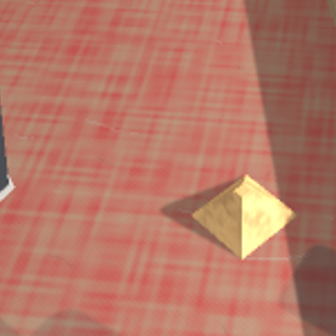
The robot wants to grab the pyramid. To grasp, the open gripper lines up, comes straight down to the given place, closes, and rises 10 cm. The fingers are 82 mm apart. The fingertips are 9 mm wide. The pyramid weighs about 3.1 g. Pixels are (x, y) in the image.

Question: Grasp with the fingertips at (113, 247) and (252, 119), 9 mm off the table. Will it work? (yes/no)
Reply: no
